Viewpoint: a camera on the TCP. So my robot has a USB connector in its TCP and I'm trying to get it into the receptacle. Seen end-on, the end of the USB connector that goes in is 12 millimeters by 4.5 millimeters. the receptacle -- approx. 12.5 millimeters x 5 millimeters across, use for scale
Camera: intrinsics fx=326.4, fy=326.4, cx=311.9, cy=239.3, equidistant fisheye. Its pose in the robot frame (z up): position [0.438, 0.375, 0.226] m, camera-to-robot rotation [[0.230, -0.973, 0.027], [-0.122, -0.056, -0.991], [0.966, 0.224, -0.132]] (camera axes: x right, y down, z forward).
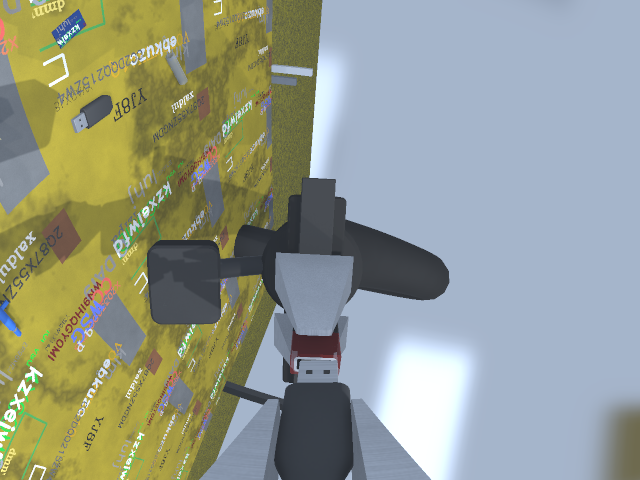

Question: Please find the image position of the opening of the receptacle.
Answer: (315, 365)
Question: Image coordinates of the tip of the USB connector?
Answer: (318, 365)
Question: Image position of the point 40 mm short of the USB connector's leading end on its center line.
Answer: (312, 472)
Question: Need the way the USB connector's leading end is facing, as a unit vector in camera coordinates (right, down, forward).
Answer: [0.05, -0.33, 0.94]
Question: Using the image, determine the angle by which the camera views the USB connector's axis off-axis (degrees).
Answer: 41°
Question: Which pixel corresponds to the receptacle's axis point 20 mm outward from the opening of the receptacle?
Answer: (315, 408)
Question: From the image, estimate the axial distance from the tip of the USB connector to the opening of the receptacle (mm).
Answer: 4.8 mm
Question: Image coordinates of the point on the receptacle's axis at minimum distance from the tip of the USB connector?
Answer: (315, 374)
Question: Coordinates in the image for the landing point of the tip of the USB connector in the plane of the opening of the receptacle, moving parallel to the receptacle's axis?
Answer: (318, 355)
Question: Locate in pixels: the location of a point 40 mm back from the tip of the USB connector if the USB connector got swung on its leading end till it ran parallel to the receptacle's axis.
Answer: (320, 473)
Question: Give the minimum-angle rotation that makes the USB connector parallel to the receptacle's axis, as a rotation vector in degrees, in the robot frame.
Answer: [2, 1, 0]
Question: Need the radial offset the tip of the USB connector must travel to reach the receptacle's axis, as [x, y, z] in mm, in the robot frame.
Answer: [-4.0, -1.5, -0.5]
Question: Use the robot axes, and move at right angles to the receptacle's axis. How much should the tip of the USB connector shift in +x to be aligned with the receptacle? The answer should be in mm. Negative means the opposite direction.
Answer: -4.0
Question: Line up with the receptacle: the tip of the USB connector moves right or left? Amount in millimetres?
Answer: left, 1.2 mm
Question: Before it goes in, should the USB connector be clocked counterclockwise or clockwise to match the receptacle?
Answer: clockwise
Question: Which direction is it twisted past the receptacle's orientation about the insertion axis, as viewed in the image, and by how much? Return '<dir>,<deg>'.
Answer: counterclockwise,7
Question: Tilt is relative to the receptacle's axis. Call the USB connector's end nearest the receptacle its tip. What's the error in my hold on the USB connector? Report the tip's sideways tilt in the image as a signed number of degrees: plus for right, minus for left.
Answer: 3°
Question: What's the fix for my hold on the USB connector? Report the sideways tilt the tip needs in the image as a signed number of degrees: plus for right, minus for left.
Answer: -3°
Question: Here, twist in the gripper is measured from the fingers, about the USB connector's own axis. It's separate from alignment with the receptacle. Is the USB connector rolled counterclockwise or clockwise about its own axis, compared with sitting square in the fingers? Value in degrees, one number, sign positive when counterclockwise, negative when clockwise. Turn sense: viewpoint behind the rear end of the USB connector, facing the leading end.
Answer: 3
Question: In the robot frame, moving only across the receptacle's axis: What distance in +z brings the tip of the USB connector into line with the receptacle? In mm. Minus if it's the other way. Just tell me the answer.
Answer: -0.5
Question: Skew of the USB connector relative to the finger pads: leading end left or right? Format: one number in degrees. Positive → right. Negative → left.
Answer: 3
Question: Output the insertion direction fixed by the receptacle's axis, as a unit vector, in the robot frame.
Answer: [0.35, -0.92, -0.19]
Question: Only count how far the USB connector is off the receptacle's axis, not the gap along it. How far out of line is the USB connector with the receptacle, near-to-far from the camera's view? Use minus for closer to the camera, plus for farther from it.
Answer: -4.1 mm
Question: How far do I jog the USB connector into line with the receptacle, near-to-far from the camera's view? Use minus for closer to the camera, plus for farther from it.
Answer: +4.1 mm
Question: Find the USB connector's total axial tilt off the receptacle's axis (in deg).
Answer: 3°
